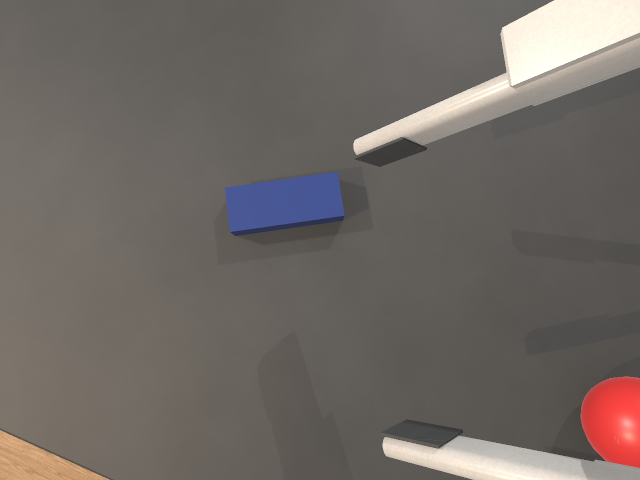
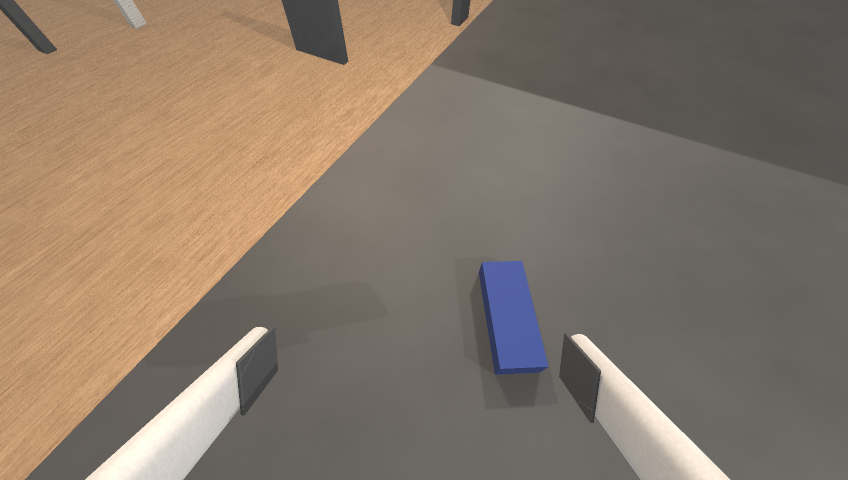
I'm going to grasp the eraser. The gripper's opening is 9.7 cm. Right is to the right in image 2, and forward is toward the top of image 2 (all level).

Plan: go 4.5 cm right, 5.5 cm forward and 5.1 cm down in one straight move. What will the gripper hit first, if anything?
Nothing
